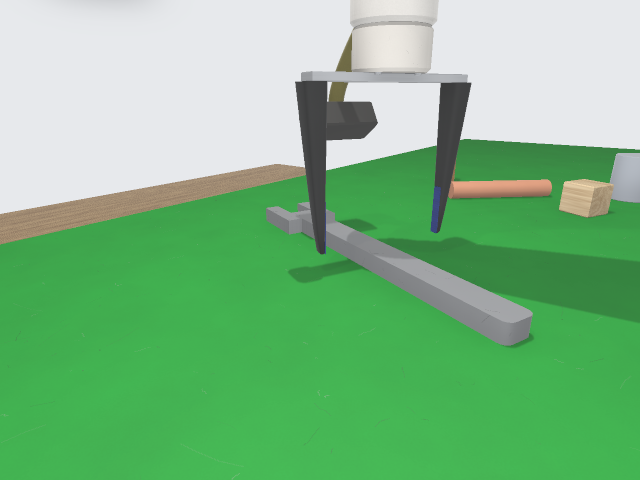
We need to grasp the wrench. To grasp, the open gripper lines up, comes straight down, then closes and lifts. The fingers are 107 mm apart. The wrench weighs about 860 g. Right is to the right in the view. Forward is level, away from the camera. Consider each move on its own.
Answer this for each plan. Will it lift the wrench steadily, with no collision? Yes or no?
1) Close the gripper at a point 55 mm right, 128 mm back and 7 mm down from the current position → No
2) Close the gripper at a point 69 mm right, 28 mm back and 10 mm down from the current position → No
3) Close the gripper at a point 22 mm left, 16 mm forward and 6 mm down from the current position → Yes
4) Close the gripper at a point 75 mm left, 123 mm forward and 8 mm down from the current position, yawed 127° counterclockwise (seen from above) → No
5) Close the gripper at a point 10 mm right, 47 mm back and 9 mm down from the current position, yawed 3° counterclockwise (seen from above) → No
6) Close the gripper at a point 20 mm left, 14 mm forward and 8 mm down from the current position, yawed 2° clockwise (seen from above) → Yes
